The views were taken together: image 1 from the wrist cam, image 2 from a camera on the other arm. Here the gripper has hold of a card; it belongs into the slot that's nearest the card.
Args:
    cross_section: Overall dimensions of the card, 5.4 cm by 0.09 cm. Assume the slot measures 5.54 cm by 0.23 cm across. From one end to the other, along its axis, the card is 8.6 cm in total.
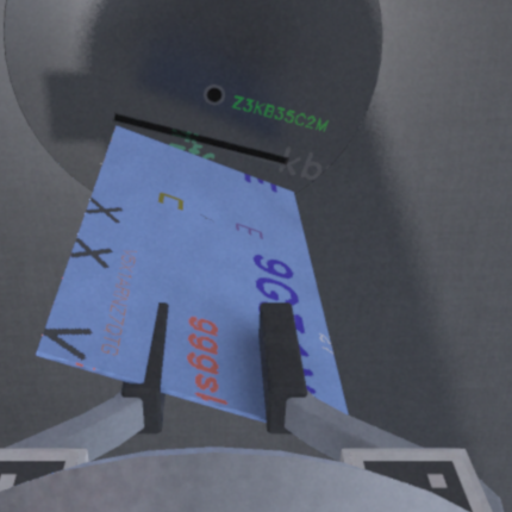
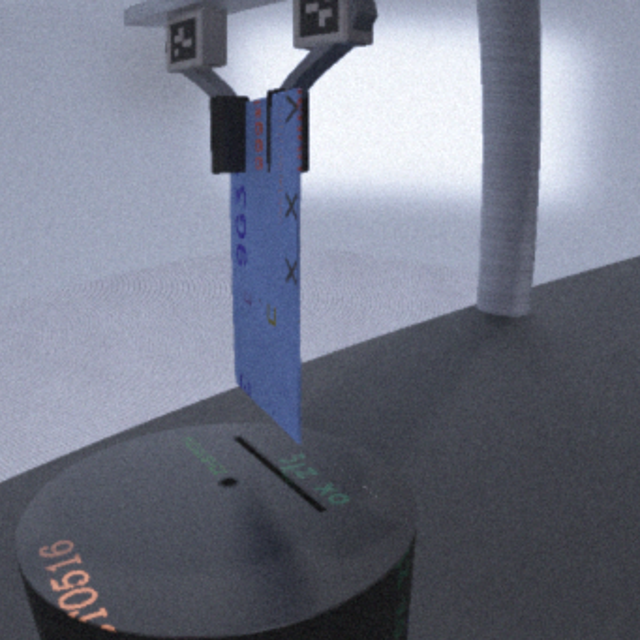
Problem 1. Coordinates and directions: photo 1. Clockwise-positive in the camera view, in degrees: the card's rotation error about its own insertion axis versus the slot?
7°
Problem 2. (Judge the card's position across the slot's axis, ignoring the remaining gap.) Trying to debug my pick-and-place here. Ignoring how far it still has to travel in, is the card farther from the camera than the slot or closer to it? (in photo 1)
Closer
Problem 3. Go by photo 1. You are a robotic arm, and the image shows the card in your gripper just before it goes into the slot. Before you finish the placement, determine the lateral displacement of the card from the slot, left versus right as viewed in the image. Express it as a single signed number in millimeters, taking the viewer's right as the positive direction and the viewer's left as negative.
+2.0 mm
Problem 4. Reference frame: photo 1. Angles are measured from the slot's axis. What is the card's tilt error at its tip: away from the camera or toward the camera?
The tip is off by 2° toward the camera.
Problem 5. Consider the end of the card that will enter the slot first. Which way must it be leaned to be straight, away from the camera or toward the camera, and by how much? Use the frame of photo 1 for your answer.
Away from the camera, 2°
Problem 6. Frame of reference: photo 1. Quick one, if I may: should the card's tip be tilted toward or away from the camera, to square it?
Away
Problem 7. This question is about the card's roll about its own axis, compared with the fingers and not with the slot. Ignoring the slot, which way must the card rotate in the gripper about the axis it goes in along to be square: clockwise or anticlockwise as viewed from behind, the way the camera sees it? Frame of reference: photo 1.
anticlockwise
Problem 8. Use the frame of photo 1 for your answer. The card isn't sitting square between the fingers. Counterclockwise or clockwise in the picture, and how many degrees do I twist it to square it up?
Counterclockwise, 23°
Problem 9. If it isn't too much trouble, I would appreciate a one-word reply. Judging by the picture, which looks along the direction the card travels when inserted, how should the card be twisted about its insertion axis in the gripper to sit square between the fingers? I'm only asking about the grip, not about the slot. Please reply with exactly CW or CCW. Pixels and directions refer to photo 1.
CCW
